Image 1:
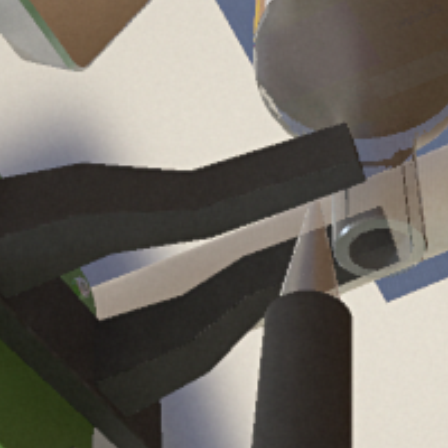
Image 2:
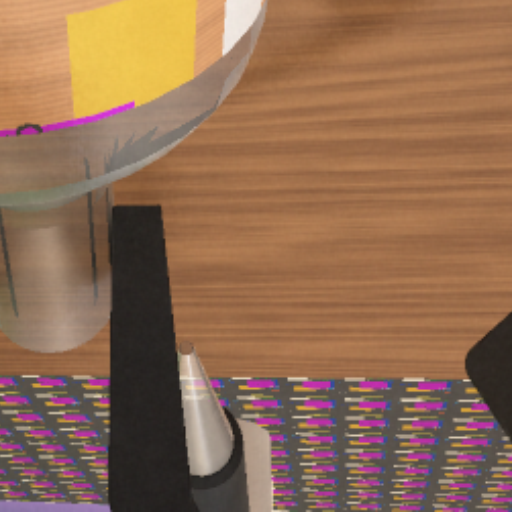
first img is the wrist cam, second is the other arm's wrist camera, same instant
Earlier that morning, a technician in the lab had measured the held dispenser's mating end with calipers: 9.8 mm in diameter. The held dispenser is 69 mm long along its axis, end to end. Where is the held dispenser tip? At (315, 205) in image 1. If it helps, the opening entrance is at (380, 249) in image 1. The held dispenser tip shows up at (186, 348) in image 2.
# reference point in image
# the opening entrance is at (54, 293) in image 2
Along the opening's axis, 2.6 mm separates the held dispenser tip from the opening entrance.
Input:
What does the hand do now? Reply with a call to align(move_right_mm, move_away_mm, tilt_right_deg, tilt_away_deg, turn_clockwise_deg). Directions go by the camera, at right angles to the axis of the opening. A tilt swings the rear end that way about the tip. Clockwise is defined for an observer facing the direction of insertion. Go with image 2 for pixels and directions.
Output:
align(-17.1, 7.2, -6, 1, 0)
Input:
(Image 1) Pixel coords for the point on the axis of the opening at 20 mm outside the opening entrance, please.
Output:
(388, 343)
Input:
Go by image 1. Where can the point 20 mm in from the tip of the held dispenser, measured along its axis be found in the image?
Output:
(310, 295)
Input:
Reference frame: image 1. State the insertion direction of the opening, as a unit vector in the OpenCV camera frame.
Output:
[-0.07, -0.75, 0.65]
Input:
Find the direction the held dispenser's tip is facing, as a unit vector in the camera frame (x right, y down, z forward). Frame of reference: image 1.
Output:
[-0.03, -0.69, 0.73]
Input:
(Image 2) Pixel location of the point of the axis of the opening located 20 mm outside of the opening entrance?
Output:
(64, 372)
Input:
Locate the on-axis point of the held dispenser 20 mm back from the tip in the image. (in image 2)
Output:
(198, 425)
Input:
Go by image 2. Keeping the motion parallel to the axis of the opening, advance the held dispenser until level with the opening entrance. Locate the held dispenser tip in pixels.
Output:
(186, 336)
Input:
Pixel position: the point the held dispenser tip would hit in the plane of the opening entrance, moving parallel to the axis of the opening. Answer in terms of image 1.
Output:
(314, 194)
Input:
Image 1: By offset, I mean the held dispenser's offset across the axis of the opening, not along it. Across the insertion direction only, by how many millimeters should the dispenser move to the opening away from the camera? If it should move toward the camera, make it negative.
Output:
+15.1 mm
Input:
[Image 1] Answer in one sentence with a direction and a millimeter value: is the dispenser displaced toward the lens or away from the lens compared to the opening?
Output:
It is displaced 15.1 mm toward the lens.
